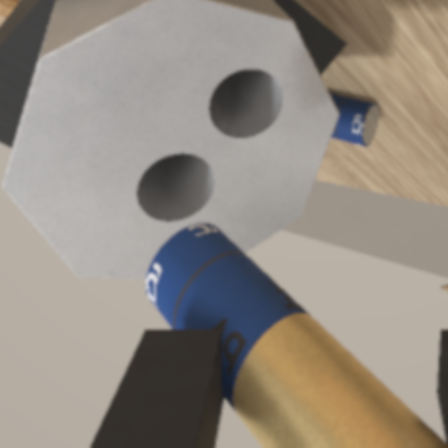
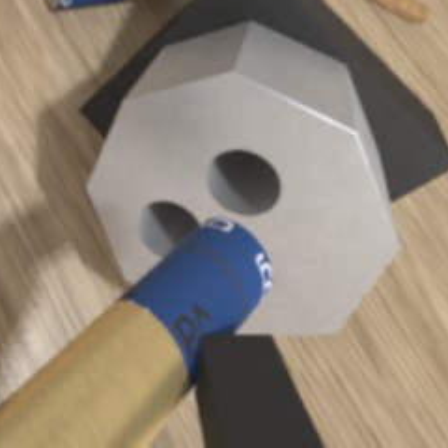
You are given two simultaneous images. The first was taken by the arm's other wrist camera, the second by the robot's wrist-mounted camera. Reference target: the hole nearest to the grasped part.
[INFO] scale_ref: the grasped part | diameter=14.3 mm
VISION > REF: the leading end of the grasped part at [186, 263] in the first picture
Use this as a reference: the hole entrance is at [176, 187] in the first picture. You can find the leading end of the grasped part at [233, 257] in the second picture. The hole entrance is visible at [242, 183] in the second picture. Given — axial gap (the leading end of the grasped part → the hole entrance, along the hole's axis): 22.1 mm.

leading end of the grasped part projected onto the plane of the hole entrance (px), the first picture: [171, 186]
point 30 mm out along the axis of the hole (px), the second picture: [220, 286]
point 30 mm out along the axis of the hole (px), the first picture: [199, 300]
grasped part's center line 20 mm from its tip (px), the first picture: [257, 342]
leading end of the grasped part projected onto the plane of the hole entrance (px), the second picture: [247, 186]
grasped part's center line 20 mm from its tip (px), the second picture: [164, 330]
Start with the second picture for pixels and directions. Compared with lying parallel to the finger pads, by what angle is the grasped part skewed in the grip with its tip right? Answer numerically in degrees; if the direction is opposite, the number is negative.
+42
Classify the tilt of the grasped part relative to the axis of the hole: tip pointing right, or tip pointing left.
right
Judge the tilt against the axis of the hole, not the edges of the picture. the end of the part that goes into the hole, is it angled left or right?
right
